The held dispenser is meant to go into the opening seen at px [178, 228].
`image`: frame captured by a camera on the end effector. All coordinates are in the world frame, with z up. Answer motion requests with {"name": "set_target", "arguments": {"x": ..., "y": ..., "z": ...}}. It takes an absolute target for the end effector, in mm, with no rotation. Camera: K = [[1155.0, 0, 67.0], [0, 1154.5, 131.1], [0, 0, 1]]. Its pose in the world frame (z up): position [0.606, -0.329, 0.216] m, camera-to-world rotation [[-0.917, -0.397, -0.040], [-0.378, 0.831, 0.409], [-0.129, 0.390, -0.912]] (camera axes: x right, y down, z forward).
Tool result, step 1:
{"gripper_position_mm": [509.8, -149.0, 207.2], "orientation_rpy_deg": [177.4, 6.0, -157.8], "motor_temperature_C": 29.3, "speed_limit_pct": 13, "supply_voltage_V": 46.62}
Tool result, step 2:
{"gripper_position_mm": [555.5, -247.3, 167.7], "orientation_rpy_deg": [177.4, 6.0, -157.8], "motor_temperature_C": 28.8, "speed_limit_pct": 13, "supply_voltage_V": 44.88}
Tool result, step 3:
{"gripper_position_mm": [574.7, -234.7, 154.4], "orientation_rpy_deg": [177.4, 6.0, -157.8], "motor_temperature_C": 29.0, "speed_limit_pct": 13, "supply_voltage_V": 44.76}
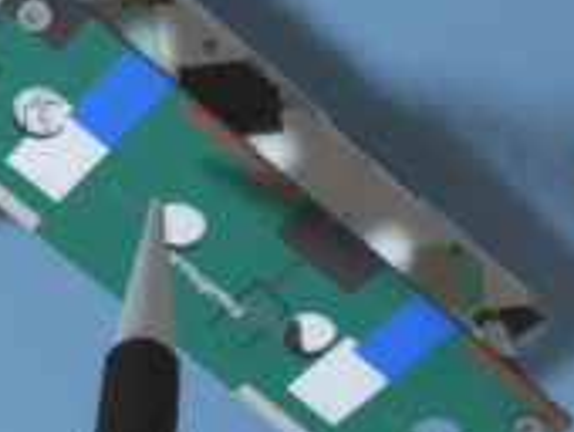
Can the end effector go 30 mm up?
{"name": "set_target", "arguments": {"x": 574.7, "y": -234.7, "z": 184.4}}
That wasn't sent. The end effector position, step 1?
[509.8, -149.0, 207.2]
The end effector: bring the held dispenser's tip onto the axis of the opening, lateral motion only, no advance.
{"name": "set_target", "arguments": {"x": 567.5, "y": -224.9, "z": 154.4}}
